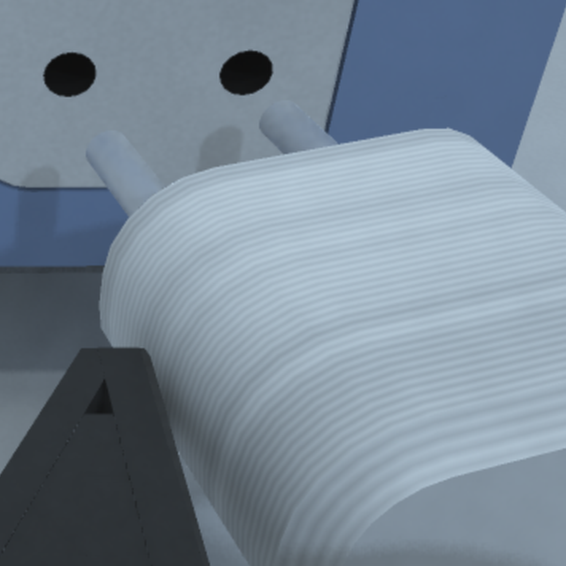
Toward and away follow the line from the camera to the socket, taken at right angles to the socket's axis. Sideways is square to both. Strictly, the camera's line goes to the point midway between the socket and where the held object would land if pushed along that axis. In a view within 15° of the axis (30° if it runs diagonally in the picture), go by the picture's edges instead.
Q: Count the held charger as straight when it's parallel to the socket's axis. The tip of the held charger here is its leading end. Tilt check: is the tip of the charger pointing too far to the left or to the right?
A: left
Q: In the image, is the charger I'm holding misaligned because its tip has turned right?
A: No
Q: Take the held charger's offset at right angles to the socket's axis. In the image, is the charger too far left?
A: No
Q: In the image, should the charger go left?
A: Yes
